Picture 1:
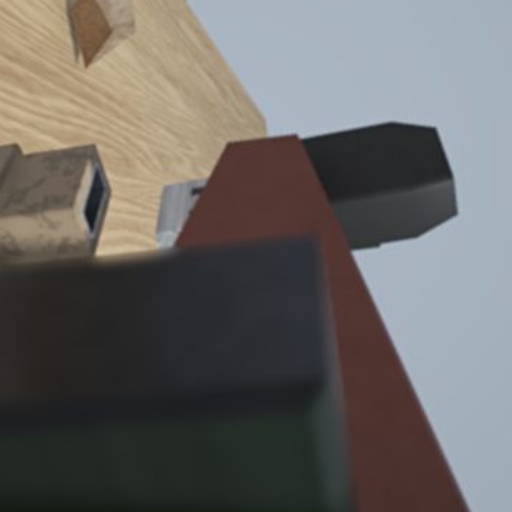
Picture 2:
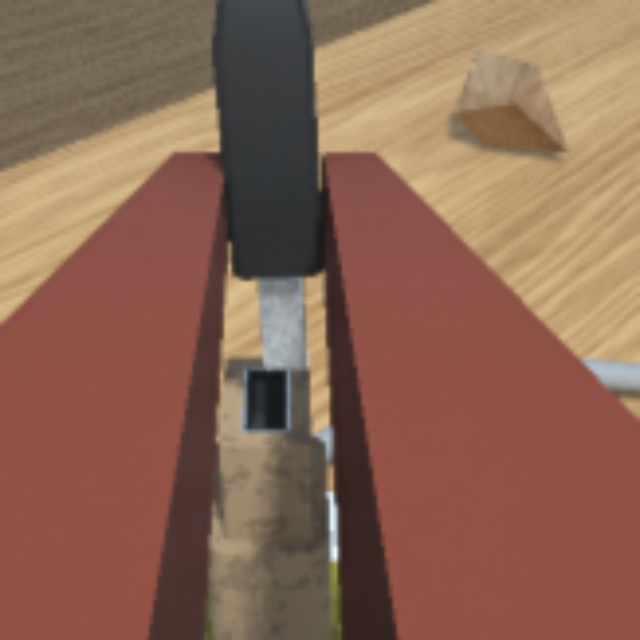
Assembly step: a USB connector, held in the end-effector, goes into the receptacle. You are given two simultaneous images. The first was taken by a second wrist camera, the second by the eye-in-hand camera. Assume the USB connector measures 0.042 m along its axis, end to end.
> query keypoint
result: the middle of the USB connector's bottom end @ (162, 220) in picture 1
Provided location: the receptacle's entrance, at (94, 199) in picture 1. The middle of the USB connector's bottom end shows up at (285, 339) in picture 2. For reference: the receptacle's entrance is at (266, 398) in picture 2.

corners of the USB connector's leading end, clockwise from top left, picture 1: (162, 184), (170, 207), (162, 258), (153, 234)
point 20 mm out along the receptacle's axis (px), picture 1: (222, 181)
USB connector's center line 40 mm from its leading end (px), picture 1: (435, 171)
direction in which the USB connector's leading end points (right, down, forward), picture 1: [-0.97, 0.18, 0.15]
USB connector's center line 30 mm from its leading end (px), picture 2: (267, 76)
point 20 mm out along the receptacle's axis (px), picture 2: (261, 244)
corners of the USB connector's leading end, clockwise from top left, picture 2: (265, 312), (305, 310), (308, 369), (264, 371)
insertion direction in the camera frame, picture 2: [0.02, 0.92, 0.40]
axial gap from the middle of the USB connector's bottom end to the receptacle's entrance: 11 mm
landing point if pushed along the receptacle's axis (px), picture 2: (287, 421)
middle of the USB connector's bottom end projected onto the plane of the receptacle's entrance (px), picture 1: (93, 229)

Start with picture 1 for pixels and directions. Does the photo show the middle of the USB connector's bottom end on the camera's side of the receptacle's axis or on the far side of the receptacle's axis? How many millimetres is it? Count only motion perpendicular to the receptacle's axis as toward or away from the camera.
camera's side, 2 mm

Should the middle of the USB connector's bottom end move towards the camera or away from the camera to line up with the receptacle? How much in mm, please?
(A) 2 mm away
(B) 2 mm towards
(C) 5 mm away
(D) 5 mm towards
A

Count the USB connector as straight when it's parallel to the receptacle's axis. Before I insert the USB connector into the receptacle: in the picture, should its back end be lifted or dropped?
Dropped

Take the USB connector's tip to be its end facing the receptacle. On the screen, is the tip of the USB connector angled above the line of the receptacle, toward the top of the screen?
No
